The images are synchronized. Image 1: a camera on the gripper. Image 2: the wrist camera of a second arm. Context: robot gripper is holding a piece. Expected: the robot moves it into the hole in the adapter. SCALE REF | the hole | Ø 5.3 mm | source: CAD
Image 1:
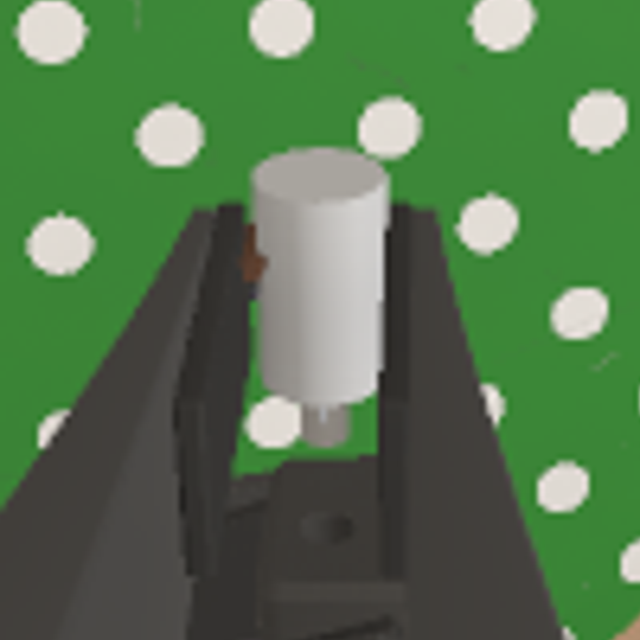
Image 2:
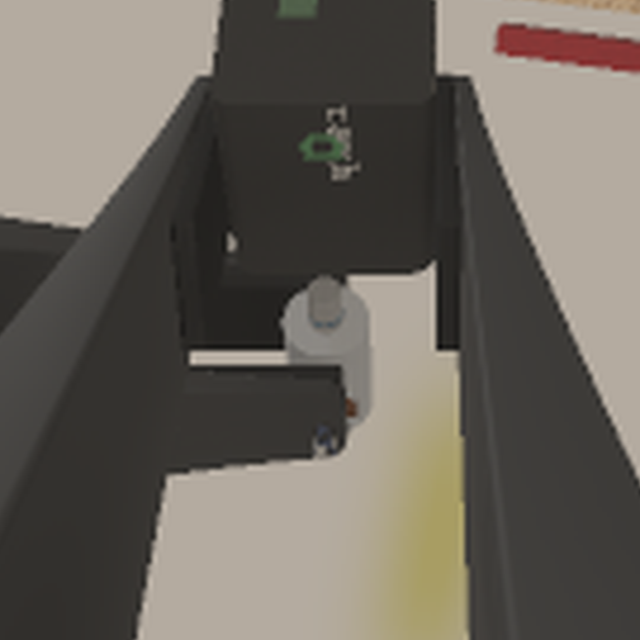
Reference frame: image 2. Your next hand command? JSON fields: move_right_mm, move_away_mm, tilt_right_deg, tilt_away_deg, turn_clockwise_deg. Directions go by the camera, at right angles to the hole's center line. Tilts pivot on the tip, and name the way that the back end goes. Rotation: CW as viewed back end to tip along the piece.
{"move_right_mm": 0.2, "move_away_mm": 0.0, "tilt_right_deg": 0, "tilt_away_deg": 0, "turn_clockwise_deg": 0}
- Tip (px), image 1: [325, 435]
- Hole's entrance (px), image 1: [328, 527]
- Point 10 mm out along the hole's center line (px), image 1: [326, 442]
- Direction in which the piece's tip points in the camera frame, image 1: [0.01, 0.88, 0.48]
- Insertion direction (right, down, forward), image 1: [0.01, 0.88, 0.48]
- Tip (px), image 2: [324, 290]
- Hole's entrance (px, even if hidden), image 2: [321, 238]
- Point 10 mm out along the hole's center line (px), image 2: [325, 285]
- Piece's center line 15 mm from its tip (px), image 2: [329, 352]
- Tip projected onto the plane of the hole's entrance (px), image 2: [319, 238]
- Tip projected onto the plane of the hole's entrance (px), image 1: [327, 528]
